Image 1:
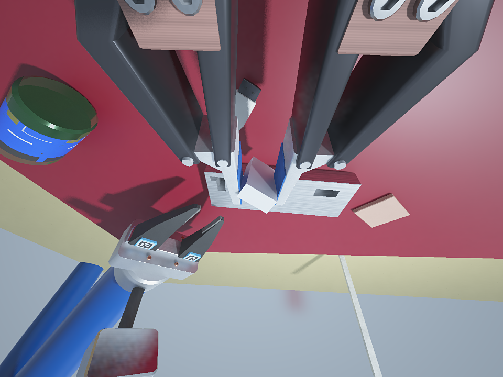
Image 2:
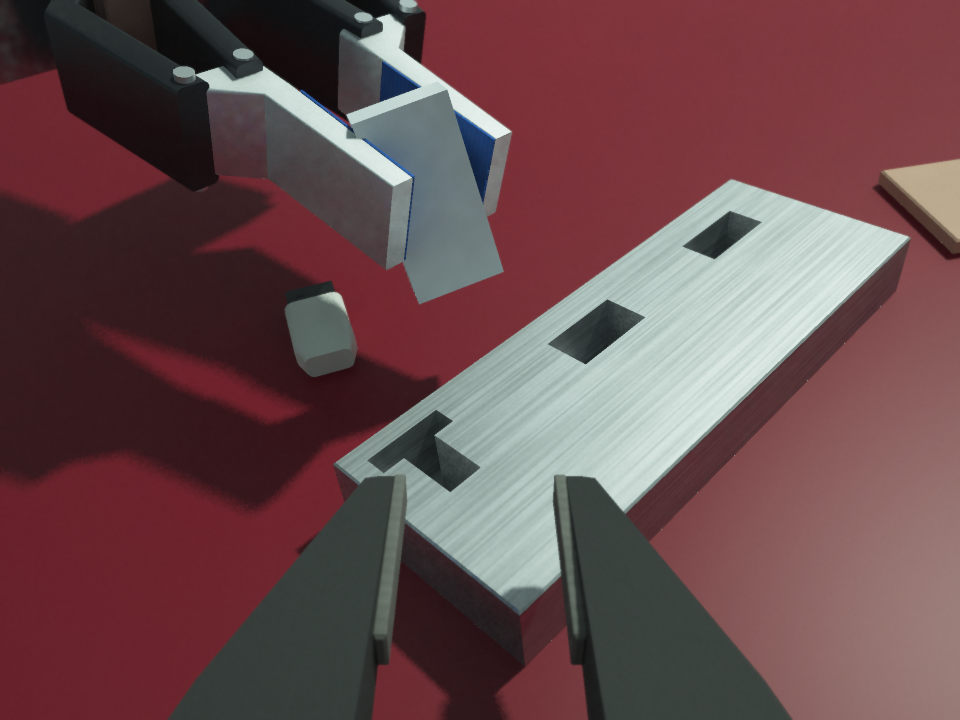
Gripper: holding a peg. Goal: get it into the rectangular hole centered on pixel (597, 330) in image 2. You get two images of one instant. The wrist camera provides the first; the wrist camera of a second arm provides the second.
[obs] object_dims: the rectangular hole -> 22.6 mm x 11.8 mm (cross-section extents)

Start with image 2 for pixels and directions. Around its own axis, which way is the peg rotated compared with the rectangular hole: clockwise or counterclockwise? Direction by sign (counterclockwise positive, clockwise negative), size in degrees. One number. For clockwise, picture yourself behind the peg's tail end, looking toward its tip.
-29
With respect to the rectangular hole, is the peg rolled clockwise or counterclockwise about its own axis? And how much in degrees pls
29° clockwise
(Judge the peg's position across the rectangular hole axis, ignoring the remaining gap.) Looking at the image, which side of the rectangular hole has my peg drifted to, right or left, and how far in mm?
Left, 33.2 mm
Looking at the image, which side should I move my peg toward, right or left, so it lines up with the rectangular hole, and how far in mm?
Right, 33.2 mm
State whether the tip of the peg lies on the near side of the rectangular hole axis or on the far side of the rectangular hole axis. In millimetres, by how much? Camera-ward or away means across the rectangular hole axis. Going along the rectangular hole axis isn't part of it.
12.6 mm to the far side
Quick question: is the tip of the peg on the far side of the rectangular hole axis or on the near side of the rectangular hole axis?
far side
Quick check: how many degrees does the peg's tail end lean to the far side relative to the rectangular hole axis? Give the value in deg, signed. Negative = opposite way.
9
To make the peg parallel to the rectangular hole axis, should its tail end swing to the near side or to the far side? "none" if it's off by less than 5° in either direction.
near side
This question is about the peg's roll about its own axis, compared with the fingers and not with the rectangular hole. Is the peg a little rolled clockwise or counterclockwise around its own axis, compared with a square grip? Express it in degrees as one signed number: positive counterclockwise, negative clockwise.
-31
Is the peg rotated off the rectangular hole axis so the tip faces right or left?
right
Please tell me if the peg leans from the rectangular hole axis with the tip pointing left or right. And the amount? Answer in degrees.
11° right
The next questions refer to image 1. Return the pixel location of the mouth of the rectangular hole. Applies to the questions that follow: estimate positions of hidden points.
[273, 188]
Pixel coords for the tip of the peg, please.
[260, 168]
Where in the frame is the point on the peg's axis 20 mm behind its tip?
[259, 179]
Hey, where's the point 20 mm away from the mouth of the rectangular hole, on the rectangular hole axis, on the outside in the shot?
[273, 204]
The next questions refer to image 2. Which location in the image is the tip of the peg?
[456, 279]
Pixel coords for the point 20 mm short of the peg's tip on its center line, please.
[431, 206]
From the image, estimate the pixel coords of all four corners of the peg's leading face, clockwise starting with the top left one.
[411, 287], [492, 256], [503, 271], [419, 304]
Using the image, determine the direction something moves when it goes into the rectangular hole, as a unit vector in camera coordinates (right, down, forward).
[0.09, 0.76, 0.65]
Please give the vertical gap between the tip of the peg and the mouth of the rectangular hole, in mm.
9.2
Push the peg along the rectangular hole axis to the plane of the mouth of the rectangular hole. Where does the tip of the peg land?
[460, 309]
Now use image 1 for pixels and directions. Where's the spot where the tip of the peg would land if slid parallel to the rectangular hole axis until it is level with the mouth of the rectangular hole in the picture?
[261, 161]
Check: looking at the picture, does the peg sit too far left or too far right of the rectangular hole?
Too far left
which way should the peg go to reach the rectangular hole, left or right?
right
